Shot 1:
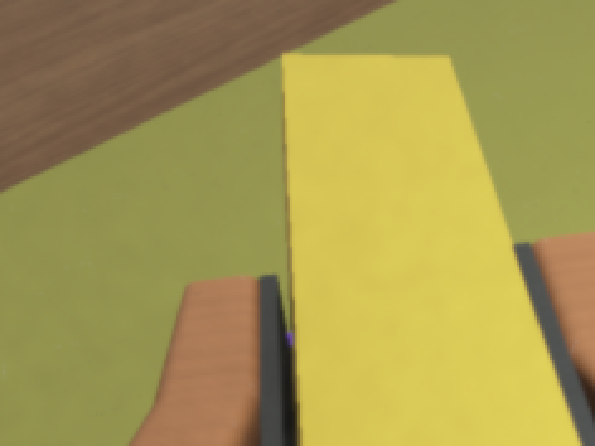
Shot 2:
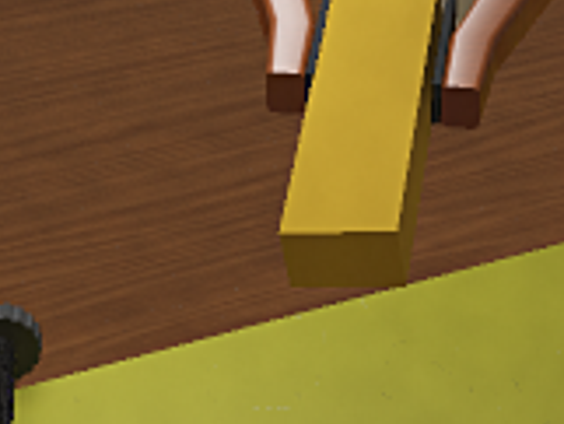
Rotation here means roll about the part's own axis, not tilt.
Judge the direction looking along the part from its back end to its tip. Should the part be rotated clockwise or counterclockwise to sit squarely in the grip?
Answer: Counterclockwise
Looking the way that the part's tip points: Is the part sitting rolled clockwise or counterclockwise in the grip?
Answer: Clockwise
